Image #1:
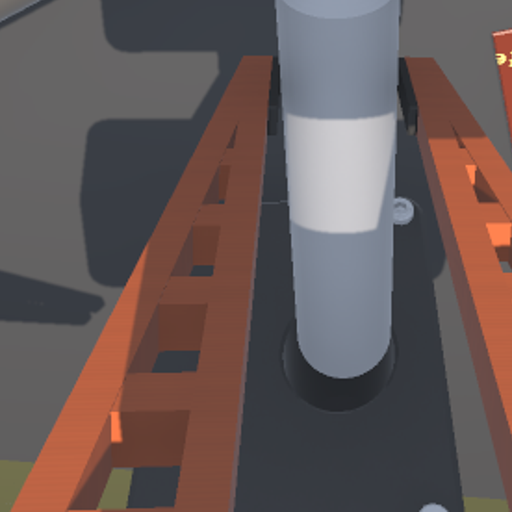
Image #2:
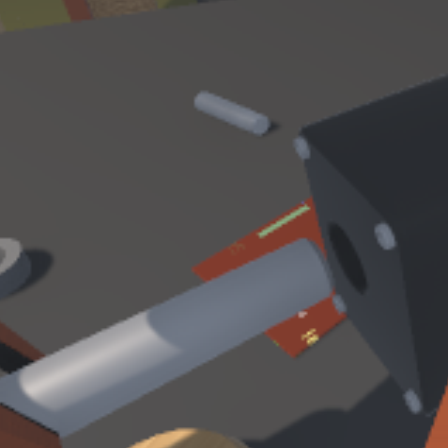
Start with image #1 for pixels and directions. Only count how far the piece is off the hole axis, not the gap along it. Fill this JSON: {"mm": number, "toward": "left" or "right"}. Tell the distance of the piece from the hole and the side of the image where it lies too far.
{"mm": 1.1, "toward": "right"}

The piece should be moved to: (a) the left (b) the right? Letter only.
a

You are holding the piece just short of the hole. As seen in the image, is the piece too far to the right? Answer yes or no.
Yes

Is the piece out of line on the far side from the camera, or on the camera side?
On the camera side, 1.3 mm.
